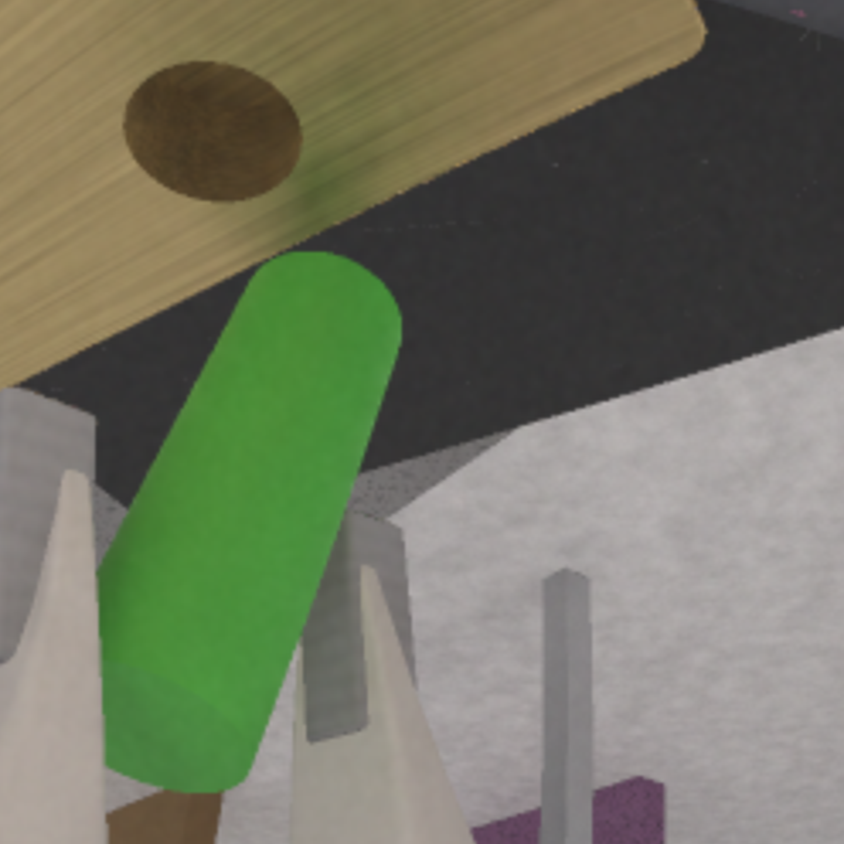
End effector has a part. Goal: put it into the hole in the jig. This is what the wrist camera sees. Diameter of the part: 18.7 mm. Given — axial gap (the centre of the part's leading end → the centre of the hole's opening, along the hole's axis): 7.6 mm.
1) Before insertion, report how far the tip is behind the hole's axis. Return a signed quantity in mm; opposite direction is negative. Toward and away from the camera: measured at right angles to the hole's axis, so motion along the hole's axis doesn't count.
18.2

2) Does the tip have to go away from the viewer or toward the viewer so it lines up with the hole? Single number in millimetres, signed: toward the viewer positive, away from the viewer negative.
18.2

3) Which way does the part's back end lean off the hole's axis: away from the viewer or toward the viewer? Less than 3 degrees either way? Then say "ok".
Toward

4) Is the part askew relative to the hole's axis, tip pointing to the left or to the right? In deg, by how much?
12 degrees right
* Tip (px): [322, 320]
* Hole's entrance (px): [212, 135]
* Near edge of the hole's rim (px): [218, 62]
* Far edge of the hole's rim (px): [206, 201]
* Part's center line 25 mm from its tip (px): [258, 468]
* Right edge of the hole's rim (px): [301, 148]
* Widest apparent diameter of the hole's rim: 180 px
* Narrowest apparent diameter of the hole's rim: 138 px
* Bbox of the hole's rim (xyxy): [123, 61, 302, 202]
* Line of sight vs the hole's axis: 39 degrees
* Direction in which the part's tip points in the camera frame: [0.36, -0.66, 0.66]
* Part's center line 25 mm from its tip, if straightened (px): [302, 503]
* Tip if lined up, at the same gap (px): [202, 180]
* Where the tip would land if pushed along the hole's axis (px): [326, 273]
